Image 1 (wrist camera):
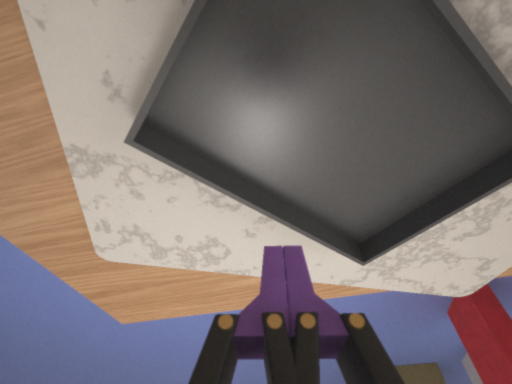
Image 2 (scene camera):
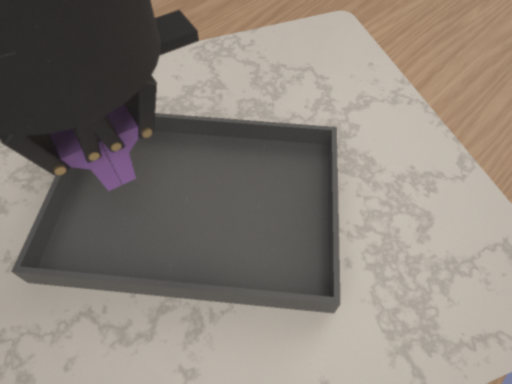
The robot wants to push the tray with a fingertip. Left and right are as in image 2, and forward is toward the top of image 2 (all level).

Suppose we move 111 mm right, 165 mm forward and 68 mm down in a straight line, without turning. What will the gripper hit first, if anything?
Nothing
